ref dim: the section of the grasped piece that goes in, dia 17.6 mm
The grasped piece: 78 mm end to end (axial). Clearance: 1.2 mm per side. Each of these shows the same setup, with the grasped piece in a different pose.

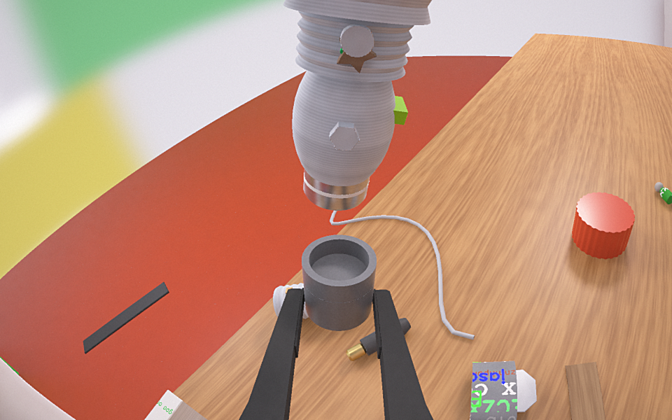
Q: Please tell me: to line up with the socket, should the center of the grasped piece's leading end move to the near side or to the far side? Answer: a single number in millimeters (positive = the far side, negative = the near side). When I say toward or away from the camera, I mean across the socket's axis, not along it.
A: 3
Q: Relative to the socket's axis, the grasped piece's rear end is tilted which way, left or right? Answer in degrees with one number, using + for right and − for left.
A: 5

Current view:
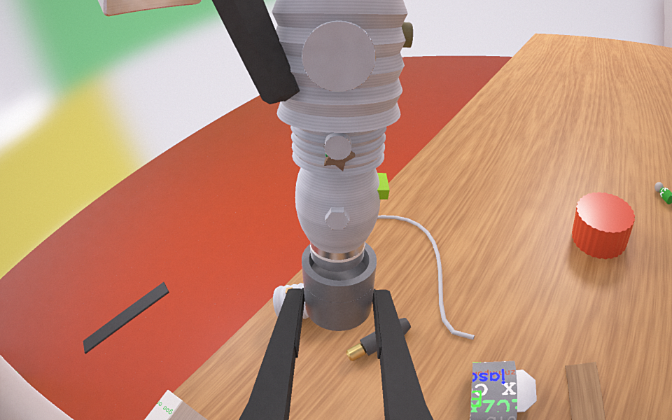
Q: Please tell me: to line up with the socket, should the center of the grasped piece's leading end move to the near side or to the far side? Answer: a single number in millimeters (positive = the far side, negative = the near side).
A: -1
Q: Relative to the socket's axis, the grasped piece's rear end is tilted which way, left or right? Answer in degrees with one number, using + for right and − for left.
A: 0
